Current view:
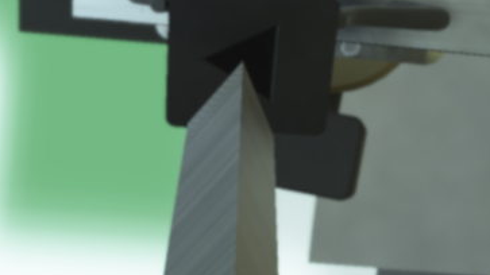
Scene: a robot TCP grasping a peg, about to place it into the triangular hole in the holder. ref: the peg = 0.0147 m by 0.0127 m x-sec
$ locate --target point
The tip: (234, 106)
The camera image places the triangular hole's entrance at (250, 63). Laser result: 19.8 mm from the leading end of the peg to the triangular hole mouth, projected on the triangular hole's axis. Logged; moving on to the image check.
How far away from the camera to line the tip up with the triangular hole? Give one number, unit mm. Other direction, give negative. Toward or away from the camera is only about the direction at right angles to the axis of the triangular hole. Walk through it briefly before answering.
Tip at (234, 106), triangular hole at (250, 63)
Gap along the axis ≈ 19.8 mm
Pushed straight in, it lands at (236, 62)
Its miss has a component of 0.6 px toward the camera
Scale that way ≈ 4.88 px/mm
Offset = 0.6 / 4.88 = 0.1 mm
Answer: +0.1
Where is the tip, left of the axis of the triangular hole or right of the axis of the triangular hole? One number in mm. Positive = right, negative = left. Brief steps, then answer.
Tip at (234, 106), triangular hole at (250, 63)
Gap along the axis ≈ 19.8 mm
Pushed straight in, it lands at (236, 62)
Its miss has a component of 13.4 px left
Scale that way ≈ 5.26 px/mm
Offset = 13.4 / 5.26 = 2.5 mm
Answer: -2.5
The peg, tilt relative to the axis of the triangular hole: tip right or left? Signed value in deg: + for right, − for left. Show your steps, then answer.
Tip at (234, 106)
30 mm back along its center line: (229, 201)
If it were straight, that would be at (230, 198)
The difference has a component of 0.3 px left
At about 7.4 px/mm, that's 0.3 / 7.4 = 0.0 mm
Its back end leans asin(0.0 / 30) = 0° that way
Answer: 0
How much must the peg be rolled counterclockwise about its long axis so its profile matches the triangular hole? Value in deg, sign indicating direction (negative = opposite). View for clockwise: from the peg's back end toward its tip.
-25
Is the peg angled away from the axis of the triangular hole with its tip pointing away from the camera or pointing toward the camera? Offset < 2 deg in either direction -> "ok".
ok
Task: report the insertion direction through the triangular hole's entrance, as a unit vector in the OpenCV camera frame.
[-0.03, -0.42, 0.91]
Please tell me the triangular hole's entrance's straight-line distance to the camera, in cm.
15.7 cm
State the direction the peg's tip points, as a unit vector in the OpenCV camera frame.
[-0.03, -0.43, 0.90]
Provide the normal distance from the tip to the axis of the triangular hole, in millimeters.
2.6 mm
